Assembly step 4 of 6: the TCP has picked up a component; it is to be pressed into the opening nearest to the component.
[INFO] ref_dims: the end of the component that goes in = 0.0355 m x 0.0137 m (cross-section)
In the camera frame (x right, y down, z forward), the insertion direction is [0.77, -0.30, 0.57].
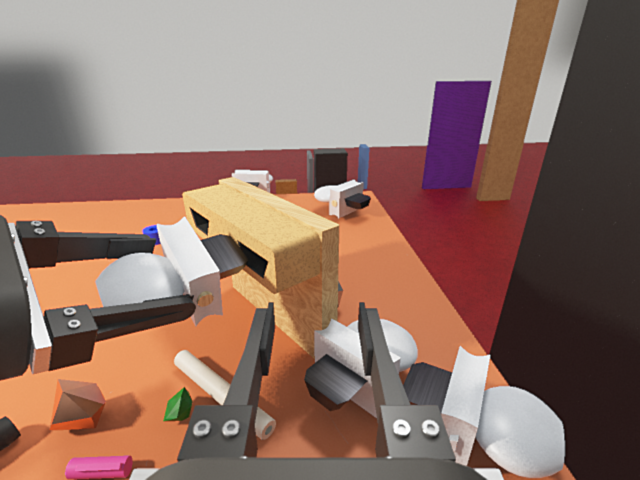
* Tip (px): (239, 253)
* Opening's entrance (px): (253, 260)
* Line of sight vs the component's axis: 72°
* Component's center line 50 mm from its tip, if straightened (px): (168, 278)
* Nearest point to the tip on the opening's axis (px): (251, 261)
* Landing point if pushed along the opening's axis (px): (241, 252)
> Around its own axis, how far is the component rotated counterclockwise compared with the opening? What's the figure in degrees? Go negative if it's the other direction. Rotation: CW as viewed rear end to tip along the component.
-15
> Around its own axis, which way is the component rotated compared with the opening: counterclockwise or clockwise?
Clockwise
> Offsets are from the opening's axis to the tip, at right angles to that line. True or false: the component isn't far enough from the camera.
False
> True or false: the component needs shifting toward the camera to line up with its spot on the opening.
True
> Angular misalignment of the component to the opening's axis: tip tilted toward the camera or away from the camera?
Toward
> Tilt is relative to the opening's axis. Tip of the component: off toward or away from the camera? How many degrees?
Toward, 5°
